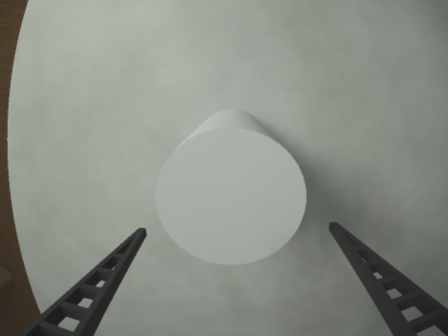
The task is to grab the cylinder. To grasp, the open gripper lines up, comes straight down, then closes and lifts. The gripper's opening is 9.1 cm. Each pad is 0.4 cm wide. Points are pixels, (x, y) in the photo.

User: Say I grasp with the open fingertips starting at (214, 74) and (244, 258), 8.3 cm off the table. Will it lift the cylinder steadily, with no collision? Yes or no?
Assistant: Yes
